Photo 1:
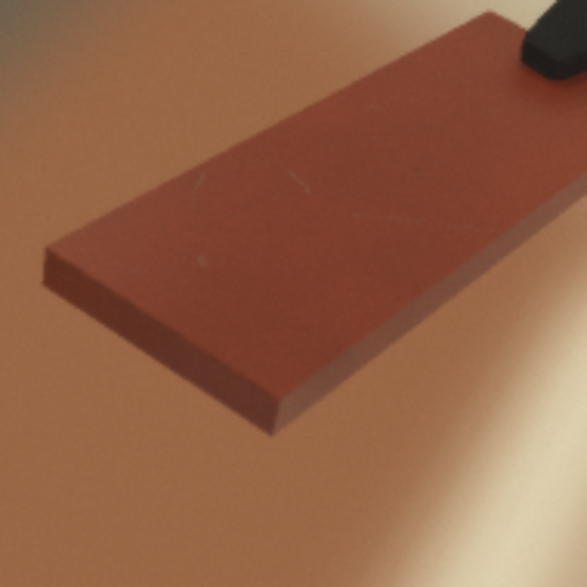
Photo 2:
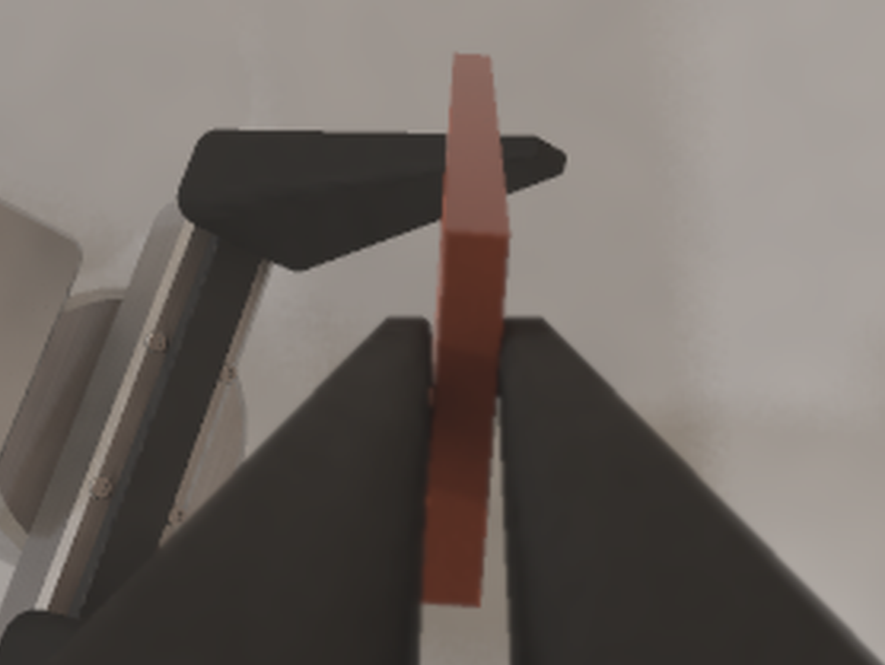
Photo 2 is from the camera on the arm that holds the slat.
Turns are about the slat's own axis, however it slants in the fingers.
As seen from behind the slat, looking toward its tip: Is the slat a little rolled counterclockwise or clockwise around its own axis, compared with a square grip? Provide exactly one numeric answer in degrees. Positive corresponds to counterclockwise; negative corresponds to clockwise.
-4
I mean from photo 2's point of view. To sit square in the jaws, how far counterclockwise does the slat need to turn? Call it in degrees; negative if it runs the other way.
+4
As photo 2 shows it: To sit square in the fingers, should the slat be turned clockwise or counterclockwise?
counterclockwise
